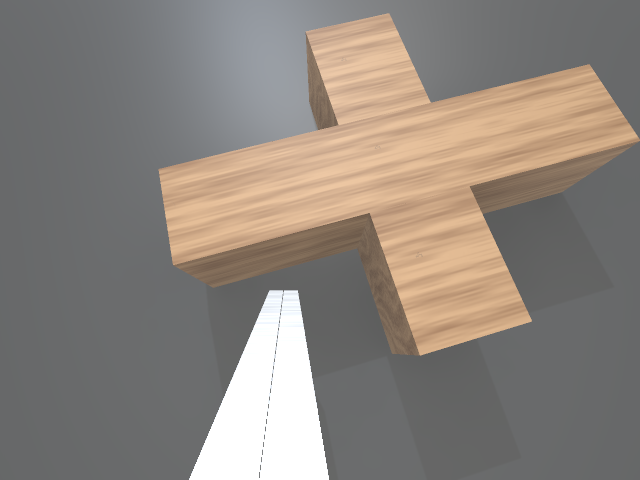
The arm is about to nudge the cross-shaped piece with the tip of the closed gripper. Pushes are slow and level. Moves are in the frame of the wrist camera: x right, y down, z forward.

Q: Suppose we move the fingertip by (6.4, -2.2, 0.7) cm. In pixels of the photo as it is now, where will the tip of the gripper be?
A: (500, 226)

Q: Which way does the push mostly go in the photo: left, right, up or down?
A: right

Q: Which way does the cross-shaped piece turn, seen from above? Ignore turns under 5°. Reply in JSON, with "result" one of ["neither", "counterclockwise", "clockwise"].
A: {"result": "counterclockwise"}

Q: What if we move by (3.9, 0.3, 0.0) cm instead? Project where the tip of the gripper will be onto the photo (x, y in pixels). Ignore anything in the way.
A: (423, 315)
